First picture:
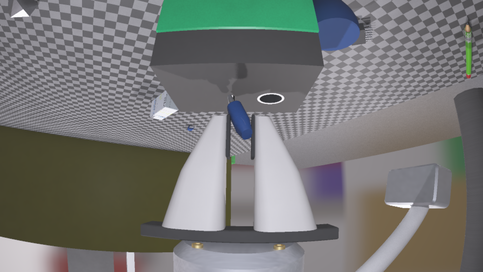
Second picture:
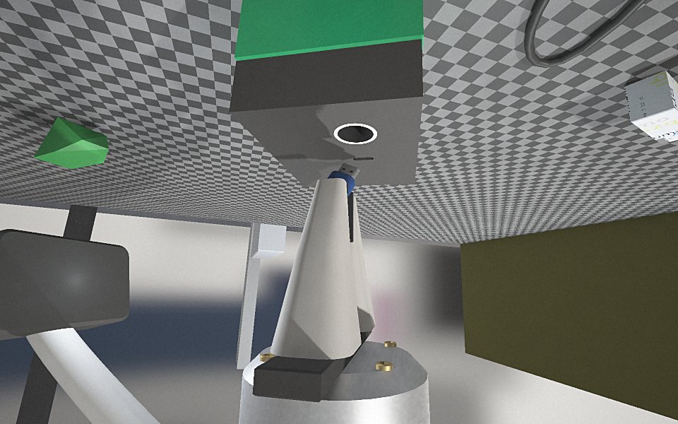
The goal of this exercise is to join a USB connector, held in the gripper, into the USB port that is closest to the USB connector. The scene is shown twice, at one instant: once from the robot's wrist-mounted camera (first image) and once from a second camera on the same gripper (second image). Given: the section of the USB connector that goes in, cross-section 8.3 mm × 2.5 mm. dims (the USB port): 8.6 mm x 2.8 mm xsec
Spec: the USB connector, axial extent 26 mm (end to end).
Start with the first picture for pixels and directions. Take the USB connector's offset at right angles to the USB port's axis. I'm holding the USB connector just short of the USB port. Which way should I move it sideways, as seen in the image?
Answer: Right.

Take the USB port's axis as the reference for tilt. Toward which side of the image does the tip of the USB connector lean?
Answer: Left

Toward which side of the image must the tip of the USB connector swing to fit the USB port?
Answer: Right

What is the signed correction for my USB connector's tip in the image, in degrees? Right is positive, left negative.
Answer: 20°

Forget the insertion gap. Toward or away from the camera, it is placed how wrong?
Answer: Too much toward the camera

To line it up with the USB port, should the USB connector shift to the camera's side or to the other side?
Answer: the other side

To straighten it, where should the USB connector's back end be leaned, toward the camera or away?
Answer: It should be leaned away from the camera.
